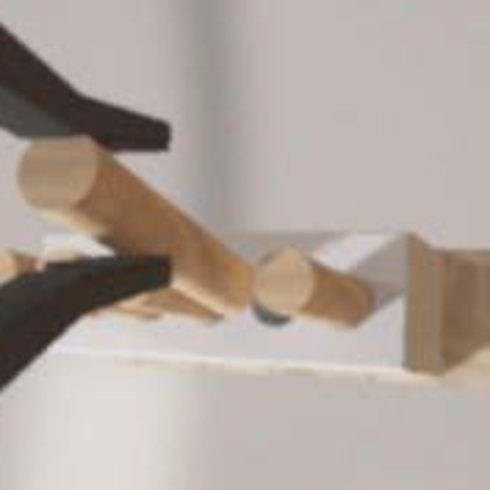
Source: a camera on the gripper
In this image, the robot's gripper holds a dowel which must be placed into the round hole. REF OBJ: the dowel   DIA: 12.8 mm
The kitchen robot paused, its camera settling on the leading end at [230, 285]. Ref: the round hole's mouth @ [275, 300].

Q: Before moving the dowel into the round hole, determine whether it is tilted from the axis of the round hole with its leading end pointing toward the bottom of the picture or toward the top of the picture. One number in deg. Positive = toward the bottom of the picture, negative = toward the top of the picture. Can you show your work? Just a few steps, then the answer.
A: Leading end at [230, 285]
50 mm back along its center line: [140, 225]
If it were straight, that would be at [113, 252]
The difference has a component of 33.1 px toward the top of the picture
At about 5.78 px/mm, that's 33.1 / 5.78 = 5.7 mm
Its back end leans asin(5.7 / 50) = 7° that way, so its leading end points toward the bottom of the picture
Answer: +7

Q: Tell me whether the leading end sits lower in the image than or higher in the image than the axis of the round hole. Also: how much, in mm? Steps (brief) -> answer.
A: Leading end at [230, 285], round hole at [275, 300]
Gap along the axis ≈ 25.9 mm
Pushed straight in, it lands at [273, 298]
Its miss has a component of 1.2 px toward the top of the picture
Scale that way ≈ 4.05 px/mm
Offset = 1.2 / 4.05 = 0.3 mm
Answer: higher, 0.3 mm

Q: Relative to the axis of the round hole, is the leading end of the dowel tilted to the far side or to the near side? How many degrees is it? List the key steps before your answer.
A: If it were straight, the dowel would be seen about 25° from end-on
It's seen about 22° from end-on
Its back end leans 25 - 22 = 3° to the near side, so its leading end points to the far side
Answer: far side, 3°

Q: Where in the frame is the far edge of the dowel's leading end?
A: [205, 278]

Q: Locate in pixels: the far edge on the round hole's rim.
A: [252, 293]

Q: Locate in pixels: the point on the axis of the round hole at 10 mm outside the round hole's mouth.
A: [260, 295]

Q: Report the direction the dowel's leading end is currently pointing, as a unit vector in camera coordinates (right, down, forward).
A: [0.30, 0.27, 0.92]
